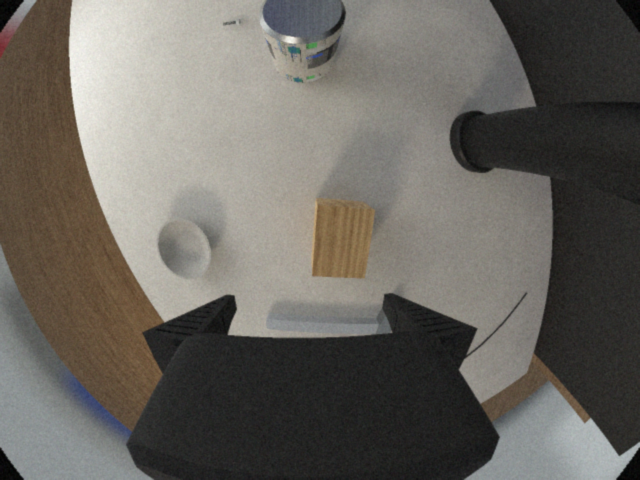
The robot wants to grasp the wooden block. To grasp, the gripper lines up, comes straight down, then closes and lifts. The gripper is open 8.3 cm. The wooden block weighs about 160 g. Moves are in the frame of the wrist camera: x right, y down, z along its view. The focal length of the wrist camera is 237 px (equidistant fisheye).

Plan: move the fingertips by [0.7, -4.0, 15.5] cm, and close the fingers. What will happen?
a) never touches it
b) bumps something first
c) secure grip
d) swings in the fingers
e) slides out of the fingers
b

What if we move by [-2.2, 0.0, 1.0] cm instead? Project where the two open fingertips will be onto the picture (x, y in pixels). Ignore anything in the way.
[209, 296] and [343, 297]

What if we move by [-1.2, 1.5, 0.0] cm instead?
[219, 325] and [361, 326]
